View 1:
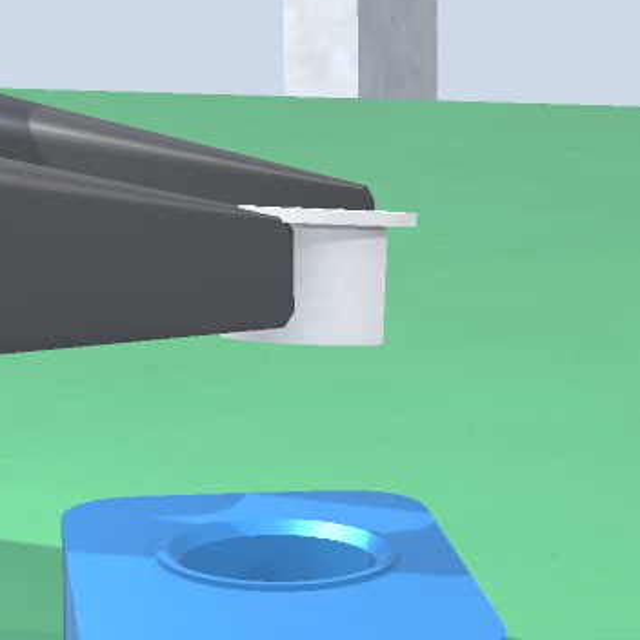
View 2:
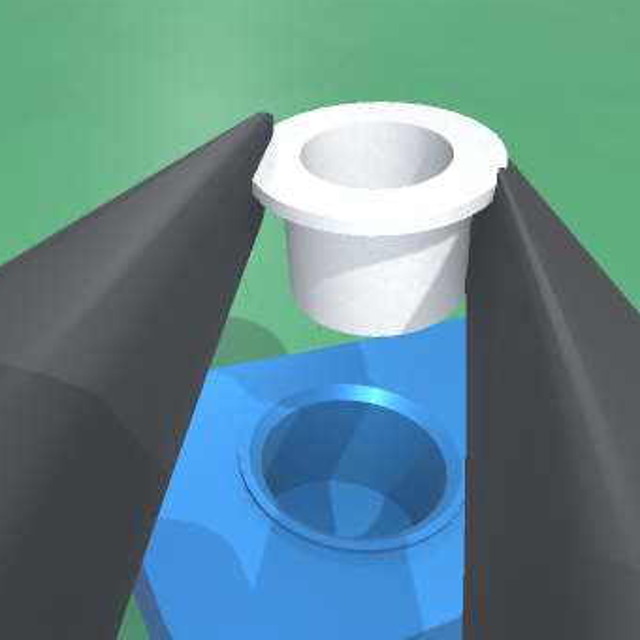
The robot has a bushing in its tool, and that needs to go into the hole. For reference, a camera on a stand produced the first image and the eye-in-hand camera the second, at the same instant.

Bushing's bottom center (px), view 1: (301, 339)
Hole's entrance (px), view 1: (277, 549)
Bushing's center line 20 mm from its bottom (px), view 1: (306, 209)
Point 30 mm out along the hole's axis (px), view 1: (274, 359)
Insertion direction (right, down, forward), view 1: [0.03, 0.99, 0.15]
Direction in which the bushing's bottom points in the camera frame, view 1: [-0.04, 1.00, 0.01]
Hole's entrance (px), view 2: (356, 456)
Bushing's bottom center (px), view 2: (378, 280)
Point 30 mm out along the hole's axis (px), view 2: (386, 315)
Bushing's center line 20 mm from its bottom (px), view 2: (376, 152)
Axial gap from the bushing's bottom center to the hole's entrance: 33.1 mm
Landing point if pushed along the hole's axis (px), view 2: (348, 438)
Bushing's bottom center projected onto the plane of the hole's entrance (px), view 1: (303, 549)
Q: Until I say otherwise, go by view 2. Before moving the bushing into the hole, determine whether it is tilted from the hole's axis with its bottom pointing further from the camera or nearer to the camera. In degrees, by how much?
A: Further, 1°
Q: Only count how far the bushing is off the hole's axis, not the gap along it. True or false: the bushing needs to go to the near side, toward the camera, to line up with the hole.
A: True
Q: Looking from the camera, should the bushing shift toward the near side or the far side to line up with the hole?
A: Near side
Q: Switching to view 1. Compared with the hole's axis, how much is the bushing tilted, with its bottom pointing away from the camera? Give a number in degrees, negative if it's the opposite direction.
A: -9
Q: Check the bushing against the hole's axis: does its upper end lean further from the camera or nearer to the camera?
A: Further
